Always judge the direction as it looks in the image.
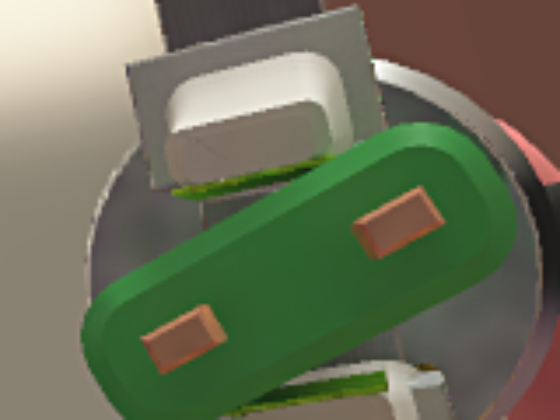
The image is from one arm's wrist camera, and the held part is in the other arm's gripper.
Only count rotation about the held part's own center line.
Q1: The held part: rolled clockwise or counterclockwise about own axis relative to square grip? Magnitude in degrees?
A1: 19° counterclockwise

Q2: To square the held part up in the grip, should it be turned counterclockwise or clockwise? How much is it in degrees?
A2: 19° clockwise

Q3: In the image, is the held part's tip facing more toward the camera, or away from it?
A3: toward
